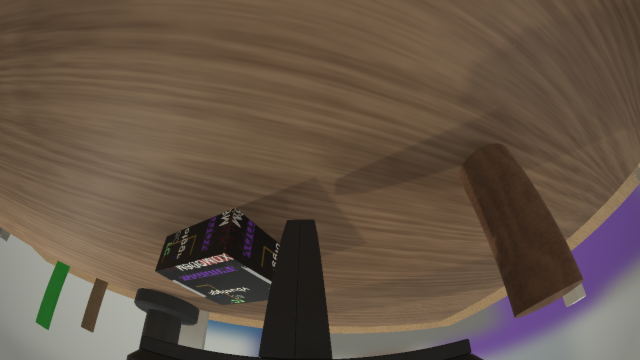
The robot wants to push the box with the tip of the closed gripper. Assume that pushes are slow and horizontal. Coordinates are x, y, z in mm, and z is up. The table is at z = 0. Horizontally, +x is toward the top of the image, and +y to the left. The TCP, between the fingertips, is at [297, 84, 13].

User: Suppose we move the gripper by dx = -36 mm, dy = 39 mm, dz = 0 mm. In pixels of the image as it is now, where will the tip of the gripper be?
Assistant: [239, 258]

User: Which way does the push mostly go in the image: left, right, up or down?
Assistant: left

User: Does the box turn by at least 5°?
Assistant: No.

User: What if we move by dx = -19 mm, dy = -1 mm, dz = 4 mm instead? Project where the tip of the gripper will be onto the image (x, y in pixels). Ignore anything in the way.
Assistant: [304, 252]

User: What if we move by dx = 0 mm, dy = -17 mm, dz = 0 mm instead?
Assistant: [338, 223]
